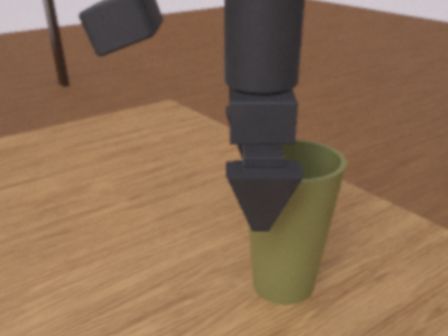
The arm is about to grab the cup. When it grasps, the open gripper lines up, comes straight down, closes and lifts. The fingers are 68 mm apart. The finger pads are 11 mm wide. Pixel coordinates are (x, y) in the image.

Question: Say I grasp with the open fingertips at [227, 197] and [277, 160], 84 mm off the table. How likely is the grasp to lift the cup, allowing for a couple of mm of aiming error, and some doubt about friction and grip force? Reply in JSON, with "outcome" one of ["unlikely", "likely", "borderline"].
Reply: {"outcome": "borderline"}
